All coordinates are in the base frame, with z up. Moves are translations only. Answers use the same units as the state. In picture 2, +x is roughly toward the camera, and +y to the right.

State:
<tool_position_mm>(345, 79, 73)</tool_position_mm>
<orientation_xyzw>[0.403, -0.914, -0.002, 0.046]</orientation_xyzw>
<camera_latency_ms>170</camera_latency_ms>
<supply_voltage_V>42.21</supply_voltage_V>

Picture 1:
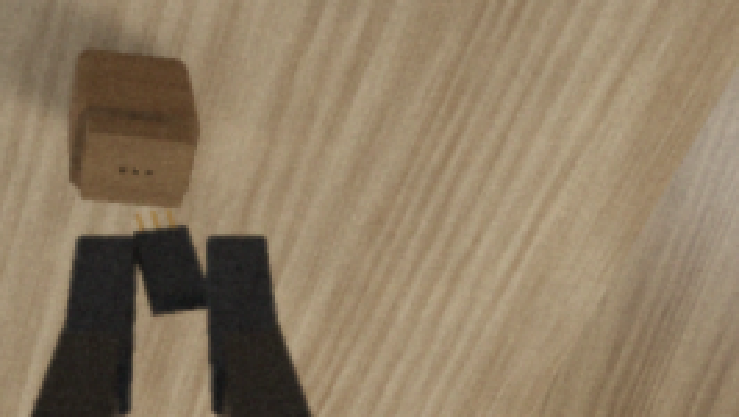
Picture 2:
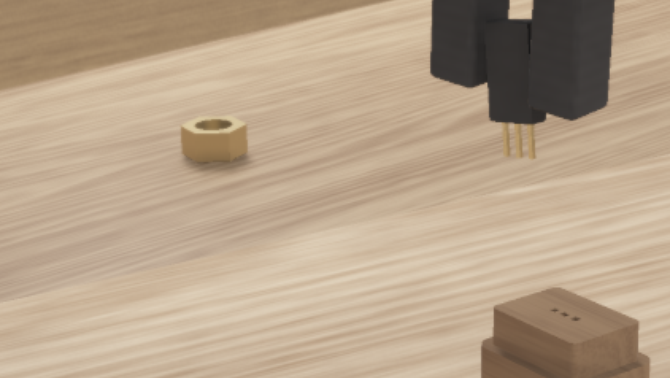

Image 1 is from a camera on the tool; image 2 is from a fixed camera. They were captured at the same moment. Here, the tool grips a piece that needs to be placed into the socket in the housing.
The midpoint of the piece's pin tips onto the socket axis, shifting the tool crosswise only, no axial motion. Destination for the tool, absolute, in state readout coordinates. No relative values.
(338, 87, 73)
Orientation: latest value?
[0.403, -0.914, -0.002, 0.046]
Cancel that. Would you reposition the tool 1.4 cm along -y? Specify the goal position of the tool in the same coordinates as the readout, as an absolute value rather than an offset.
(345, 65, 73)
